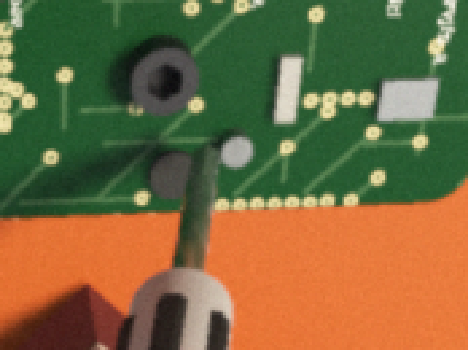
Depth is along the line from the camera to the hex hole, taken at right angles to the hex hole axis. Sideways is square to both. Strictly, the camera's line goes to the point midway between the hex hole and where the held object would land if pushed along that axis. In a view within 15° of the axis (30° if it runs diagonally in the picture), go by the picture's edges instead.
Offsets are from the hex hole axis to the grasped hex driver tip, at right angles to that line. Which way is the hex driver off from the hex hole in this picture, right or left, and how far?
Right, 1.7 mm
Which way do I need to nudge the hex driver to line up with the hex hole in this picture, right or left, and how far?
Left, 1.7 mm
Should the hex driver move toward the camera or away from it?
toward
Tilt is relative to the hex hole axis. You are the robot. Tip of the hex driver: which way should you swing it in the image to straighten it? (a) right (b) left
b
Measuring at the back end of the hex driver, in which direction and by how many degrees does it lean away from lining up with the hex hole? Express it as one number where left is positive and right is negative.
+11°
